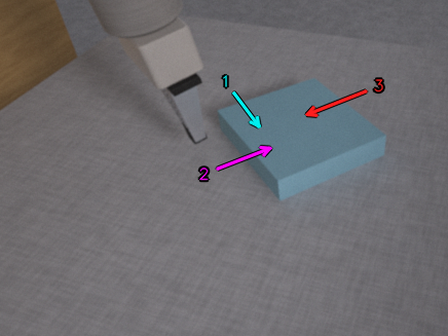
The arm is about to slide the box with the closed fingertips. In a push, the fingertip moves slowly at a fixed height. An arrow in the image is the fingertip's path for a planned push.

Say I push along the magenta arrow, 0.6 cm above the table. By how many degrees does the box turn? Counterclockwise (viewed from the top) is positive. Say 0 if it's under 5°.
0
